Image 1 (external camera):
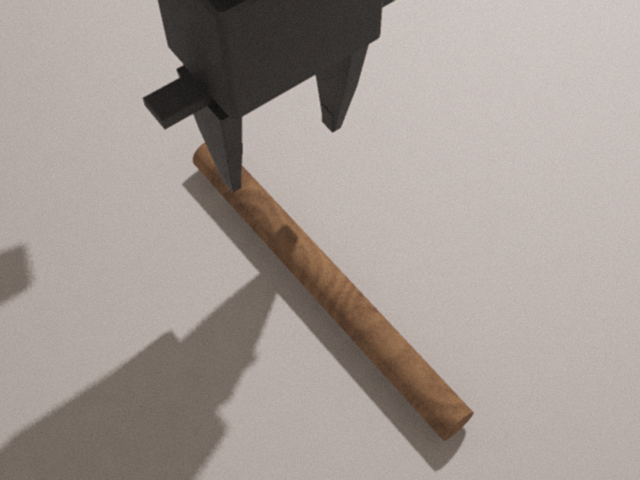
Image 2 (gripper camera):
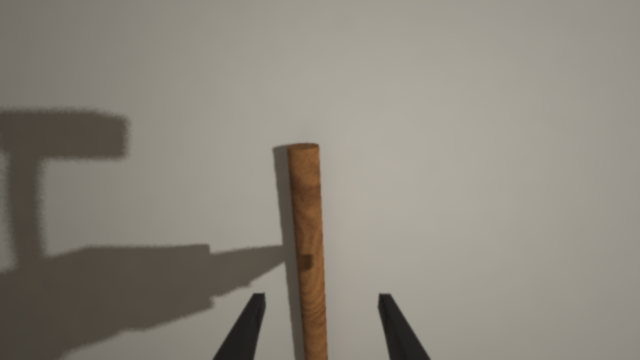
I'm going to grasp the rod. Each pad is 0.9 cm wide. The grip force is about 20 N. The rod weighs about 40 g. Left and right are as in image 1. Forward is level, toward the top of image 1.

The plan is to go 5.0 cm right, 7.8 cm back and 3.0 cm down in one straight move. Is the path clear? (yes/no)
yes
